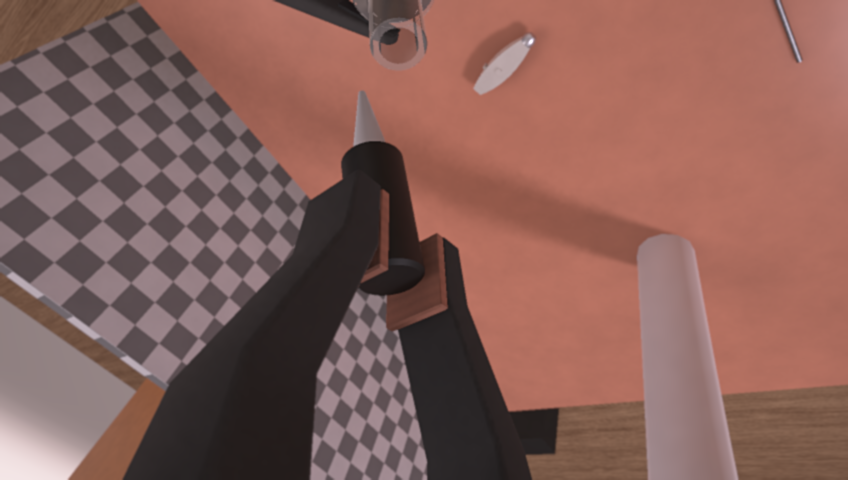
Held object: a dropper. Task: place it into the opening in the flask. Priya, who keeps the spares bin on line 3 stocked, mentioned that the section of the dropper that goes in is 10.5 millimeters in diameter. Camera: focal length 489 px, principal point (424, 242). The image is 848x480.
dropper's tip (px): (361, 93)
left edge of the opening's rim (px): (378, 46)
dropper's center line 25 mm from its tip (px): (371, 157)
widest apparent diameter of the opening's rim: 40 px
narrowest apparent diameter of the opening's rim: 36 px
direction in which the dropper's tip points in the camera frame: [-0.17, -0.84, 0.52]

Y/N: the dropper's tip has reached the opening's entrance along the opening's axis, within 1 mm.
no
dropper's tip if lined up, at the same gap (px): (400, 68)
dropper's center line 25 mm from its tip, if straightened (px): (362, 153)
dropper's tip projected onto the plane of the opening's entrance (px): (361, 70)

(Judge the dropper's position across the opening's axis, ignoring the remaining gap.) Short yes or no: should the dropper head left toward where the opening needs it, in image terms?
No

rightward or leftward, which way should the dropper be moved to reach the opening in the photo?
rightward

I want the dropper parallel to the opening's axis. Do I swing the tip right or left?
right

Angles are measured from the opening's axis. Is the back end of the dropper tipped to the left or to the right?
right

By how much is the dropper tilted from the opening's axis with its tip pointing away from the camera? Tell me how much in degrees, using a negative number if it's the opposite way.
-4

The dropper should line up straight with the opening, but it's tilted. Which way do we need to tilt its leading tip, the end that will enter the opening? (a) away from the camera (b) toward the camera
a

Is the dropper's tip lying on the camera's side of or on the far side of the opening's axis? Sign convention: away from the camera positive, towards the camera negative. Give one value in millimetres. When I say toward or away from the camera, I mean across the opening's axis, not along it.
7.9
